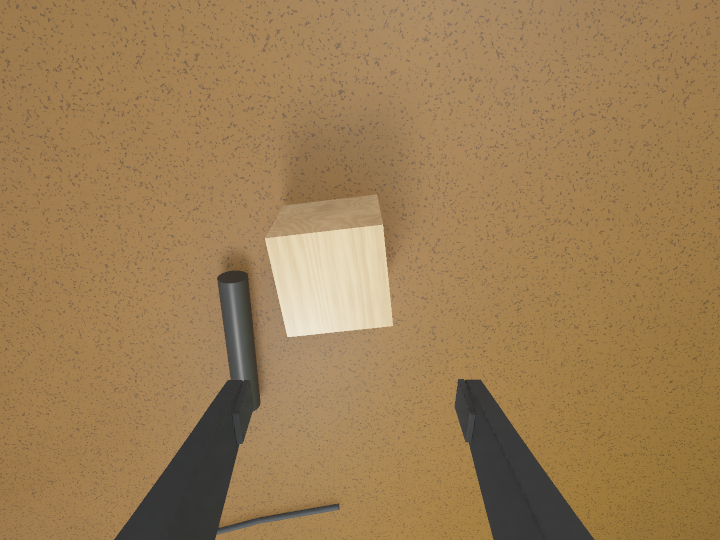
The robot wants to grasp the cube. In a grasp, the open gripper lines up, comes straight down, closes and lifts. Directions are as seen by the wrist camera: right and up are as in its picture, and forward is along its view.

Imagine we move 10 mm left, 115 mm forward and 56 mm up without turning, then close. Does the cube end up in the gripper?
Yes.

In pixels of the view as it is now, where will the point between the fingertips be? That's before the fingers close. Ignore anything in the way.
[341, 252]

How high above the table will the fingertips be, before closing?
14 mm
